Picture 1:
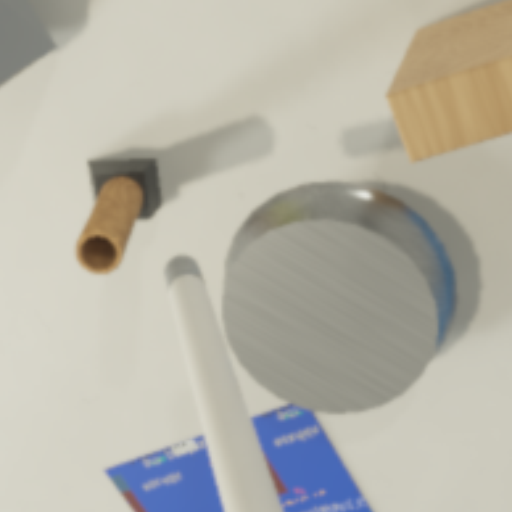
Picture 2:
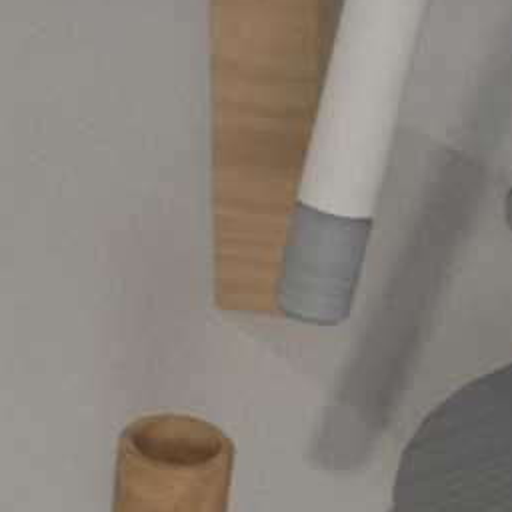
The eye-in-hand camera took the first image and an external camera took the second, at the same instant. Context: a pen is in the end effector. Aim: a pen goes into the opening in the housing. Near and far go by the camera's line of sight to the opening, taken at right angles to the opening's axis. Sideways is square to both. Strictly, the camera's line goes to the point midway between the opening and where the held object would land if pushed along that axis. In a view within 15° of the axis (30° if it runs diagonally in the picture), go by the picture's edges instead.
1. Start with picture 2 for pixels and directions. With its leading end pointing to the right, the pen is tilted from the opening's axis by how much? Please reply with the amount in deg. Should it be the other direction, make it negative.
-6

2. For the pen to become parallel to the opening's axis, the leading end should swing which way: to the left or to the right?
Right

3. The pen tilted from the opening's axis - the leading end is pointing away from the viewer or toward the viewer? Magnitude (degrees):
Toward, 10°

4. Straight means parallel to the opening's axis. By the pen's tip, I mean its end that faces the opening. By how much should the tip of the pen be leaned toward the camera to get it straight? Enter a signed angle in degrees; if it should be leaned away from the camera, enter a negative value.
-10°

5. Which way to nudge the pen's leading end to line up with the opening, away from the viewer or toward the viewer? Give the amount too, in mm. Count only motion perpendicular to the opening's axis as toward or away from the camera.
Toward, 18.0 mm

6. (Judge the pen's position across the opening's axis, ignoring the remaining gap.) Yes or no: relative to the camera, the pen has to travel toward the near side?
Yes

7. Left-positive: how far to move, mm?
12.7 mm
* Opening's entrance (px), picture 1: [98, 252]
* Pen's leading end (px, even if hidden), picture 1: [181, 269]
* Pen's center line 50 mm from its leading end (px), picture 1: [210, 370]
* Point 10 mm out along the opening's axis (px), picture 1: [91, 269]
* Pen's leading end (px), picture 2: [308, 314]
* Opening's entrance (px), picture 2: [176, 442]
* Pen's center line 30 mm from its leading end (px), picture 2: [373, 55]
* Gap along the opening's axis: 8.1 mm
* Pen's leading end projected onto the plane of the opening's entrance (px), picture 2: [299, 377]
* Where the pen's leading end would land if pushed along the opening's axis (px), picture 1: [184, 256]

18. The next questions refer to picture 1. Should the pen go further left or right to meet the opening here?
left
